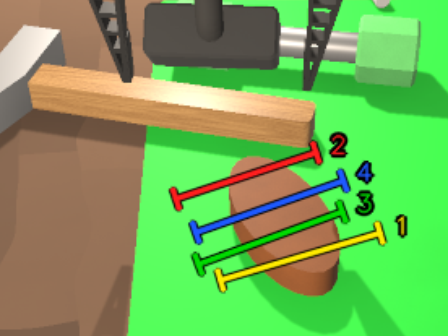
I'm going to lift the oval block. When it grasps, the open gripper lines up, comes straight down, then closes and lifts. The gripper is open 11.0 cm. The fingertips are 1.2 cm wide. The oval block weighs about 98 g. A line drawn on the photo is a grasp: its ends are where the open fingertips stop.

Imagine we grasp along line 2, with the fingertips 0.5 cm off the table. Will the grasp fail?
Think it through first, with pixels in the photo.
Open fingertips: (175, 198) and (316, 152)
Way in: clear.
The fingers overlap it by 1.6 cm from their tips.
They only catch its edge, so the first finger pushes it aside.
Answer: Yes
